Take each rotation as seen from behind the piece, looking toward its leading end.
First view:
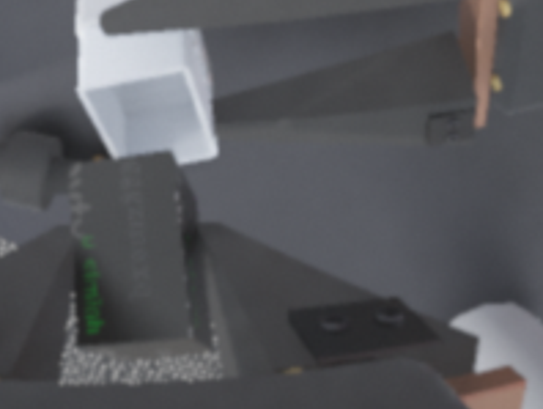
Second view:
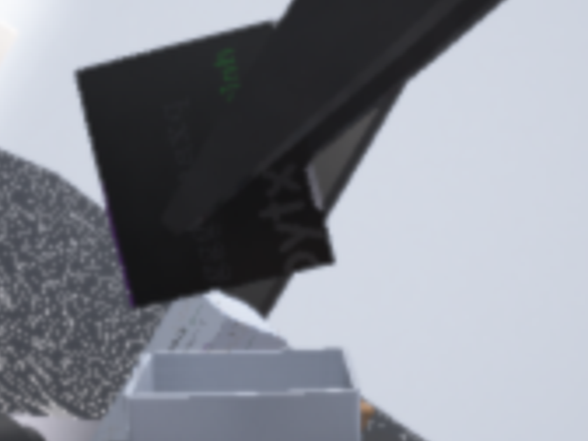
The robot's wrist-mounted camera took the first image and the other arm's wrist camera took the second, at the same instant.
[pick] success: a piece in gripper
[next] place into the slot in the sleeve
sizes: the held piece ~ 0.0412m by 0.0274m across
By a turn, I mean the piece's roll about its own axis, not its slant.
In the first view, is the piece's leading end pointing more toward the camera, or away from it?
away

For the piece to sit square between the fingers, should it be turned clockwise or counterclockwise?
clockwise
